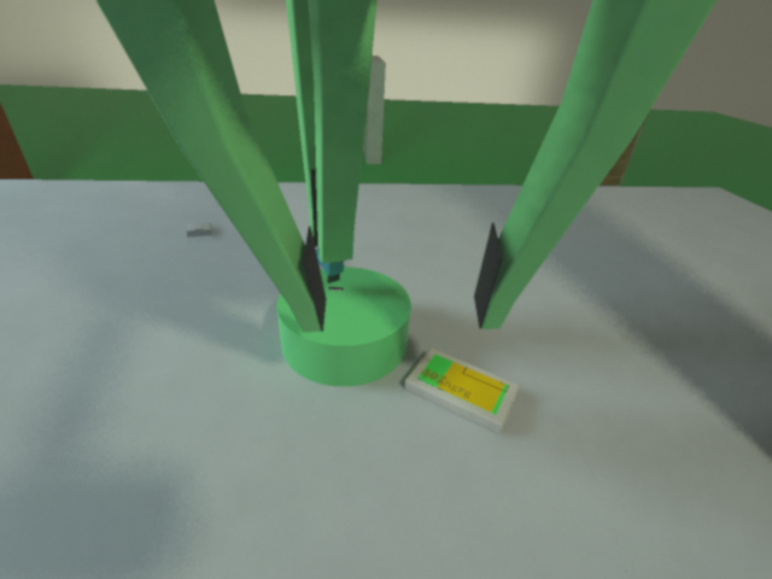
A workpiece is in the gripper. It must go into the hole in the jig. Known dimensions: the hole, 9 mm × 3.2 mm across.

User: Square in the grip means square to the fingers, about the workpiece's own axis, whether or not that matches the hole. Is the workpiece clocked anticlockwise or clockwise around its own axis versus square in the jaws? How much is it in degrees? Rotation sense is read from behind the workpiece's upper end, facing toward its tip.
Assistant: Unclear from this view: somewhere between 6.0° anticlockwise and 42.0° anticlockwise. A closer look or another angle would help.
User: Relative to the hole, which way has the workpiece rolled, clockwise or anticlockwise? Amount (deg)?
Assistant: Hard to tell from this view: probably between 15.0° anticlockwise and 51.0° anticlockwise. A closer look or another angle would help.
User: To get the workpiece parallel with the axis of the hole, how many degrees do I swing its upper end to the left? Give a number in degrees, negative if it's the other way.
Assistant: 2.4
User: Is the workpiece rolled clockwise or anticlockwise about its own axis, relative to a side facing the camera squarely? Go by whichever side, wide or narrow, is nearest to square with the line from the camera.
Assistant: Anticlockwise
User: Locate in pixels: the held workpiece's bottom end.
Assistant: (333,281)
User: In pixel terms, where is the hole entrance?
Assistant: (335,288)
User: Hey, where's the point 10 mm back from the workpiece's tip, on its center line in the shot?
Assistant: (334,267)
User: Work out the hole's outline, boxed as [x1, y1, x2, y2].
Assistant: [328, 286, 343, 290]
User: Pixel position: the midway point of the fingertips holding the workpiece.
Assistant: (331,249)
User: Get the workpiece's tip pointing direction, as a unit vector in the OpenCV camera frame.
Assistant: [-0.10, 0.80, 0.60]
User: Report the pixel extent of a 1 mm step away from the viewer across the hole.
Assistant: 0.9
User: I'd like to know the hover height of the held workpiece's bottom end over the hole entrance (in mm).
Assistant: 5.9 mm
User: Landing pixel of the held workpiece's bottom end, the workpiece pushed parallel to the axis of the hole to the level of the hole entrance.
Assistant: (333,289)
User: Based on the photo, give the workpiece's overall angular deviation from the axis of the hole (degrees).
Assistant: 3.9°
